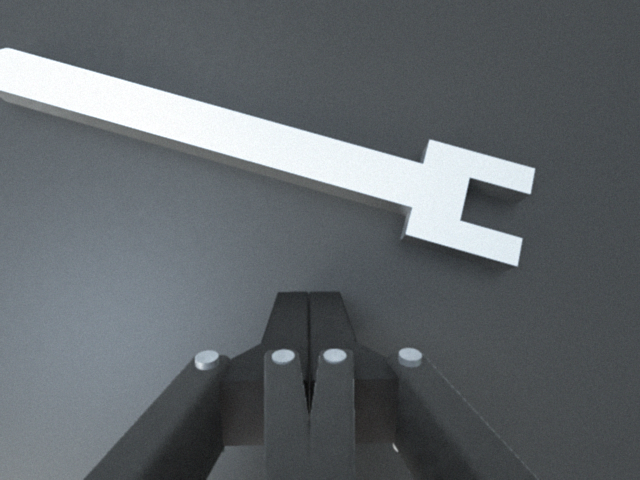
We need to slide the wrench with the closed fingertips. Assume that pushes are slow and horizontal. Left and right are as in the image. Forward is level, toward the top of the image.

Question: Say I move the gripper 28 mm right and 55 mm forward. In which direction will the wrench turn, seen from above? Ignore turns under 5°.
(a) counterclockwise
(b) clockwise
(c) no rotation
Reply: a

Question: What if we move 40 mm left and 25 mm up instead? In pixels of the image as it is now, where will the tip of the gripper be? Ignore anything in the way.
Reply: [136, 306]
